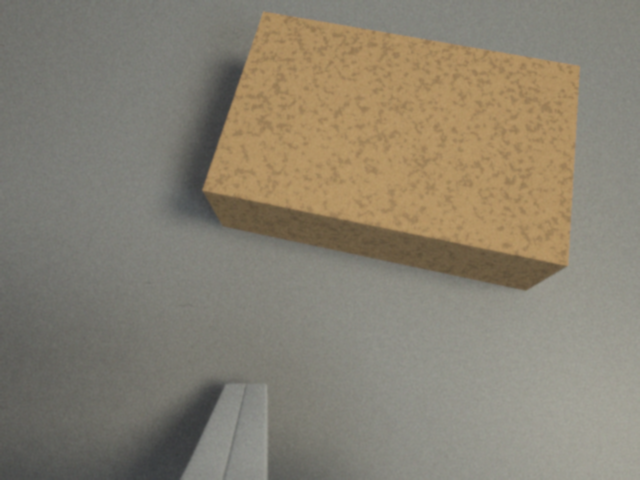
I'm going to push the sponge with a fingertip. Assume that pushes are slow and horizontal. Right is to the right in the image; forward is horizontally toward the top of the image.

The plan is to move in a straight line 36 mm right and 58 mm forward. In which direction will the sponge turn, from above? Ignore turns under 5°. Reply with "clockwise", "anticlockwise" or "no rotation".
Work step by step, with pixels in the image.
The push goes from [246, 388] to [372, 191].
In the image, it goes mostly up.
The center of mass is at [393, 149]. Projected to the push's height, it's at [391, 157].
The push's line passes through the center of mass.
Pushing up, through the center of mass, slides it with almost no turn.
Answer: no rotation
